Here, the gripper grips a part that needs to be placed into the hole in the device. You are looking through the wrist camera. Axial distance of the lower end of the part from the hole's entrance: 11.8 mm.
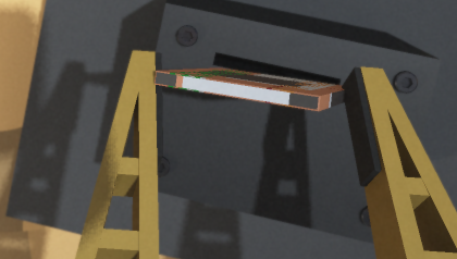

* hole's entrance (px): (276, 71)
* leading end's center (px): (283, 82)
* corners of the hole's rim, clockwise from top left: (215, 52), (341, 79), (338, 92), (212, 65)
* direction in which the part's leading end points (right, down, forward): [0.47, 0.07, 0.88]
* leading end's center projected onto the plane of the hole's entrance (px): (276, 70)
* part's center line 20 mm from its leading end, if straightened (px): (300, 109)

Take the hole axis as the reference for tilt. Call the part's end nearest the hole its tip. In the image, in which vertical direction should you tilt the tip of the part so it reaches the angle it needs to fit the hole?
Up

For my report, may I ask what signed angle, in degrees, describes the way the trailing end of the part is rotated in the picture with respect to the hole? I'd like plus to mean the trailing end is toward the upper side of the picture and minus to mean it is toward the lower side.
+9°

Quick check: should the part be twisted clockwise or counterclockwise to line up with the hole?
clockwise

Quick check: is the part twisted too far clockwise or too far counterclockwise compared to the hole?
counterclockwise

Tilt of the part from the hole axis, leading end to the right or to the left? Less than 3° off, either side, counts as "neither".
right

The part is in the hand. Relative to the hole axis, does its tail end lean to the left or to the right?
left

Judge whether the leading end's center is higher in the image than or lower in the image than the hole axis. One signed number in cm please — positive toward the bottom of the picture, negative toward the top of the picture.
0.0
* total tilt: 22°
